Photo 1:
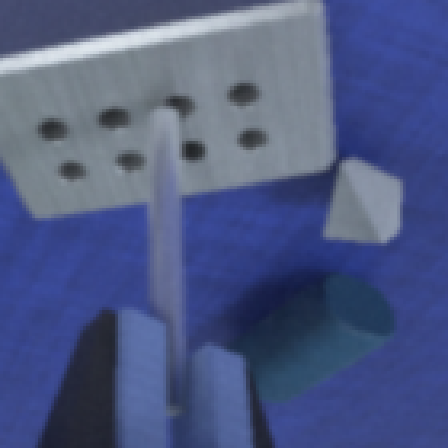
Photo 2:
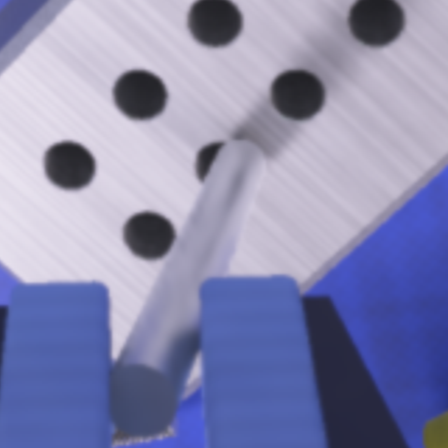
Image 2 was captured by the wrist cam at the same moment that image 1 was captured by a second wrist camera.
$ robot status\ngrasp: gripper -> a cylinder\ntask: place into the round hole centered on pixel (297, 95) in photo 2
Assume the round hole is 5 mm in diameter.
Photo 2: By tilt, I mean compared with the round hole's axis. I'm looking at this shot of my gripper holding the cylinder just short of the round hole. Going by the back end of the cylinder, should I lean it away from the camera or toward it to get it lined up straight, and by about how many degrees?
Away from the camera, 9°
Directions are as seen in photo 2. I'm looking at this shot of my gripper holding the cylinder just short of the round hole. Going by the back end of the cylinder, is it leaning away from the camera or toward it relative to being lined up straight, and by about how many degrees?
Toward the camera, 9°
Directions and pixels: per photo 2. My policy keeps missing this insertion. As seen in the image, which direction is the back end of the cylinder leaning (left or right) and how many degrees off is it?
Left, 5 degrees
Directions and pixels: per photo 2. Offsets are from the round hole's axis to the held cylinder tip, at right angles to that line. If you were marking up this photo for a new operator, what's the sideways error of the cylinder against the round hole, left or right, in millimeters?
Left, 4.3 mm
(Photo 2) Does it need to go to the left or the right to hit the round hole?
right
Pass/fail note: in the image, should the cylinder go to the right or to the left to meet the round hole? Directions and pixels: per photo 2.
To the right
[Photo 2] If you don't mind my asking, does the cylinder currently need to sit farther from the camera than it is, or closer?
closer
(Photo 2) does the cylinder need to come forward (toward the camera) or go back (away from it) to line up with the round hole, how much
forward, 6.6 mm
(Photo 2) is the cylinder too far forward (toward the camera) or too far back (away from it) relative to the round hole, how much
too far back, 6.6 mm
